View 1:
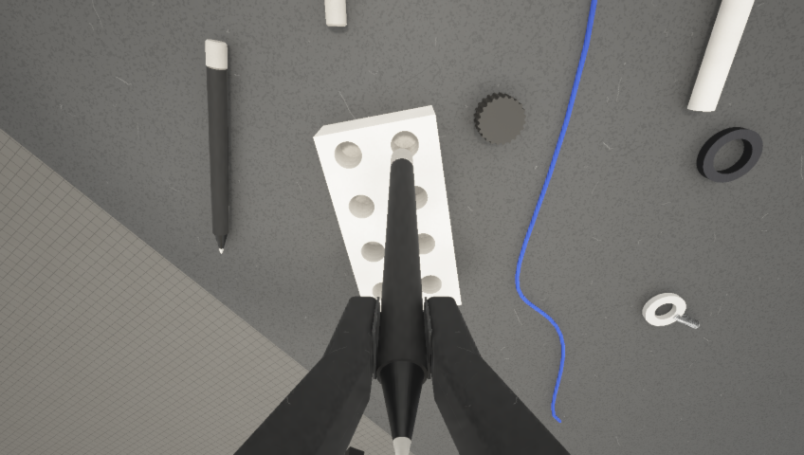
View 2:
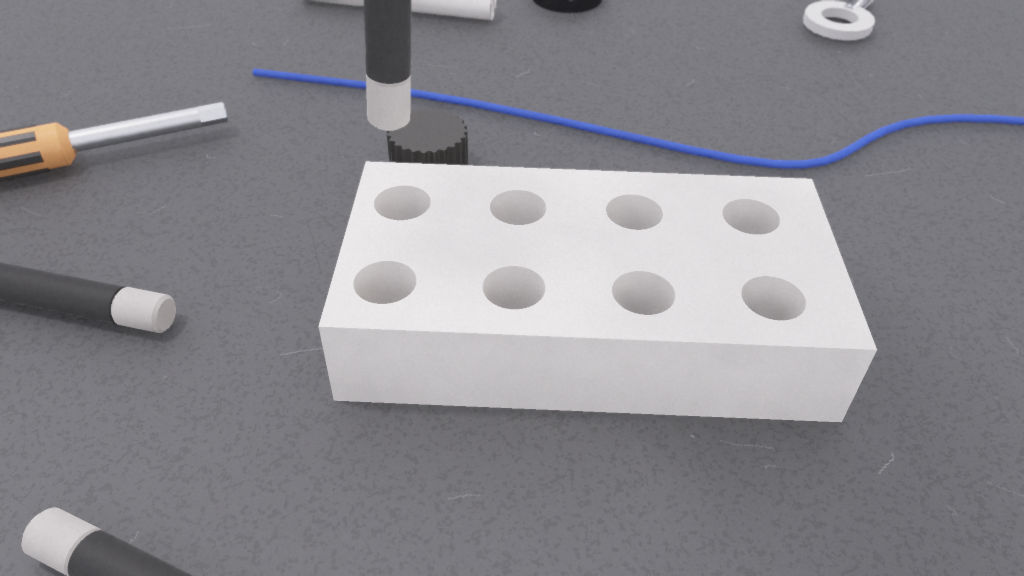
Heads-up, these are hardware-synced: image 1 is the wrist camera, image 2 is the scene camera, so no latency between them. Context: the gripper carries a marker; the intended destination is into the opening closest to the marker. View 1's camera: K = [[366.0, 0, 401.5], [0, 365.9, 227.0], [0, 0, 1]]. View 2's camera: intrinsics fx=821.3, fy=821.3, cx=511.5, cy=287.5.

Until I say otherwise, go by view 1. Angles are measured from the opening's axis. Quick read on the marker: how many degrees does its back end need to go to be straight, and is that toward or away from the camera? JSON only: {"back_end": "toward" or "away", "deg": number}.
{"back_end": "toward", "deg": 4}

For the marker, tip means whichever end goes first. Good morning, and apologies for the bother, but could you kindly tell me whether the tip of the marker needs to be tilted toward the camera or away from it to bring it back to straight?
Away

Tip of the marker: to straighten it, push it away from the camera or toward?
Away

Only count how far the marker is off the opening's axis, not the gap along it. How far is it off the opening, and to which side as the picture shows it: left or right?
2 mm to the left

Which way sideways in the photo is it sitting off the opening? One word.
left

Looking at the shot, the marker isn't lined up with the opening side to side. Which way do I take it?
Right

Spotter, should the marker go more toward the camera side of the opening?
No
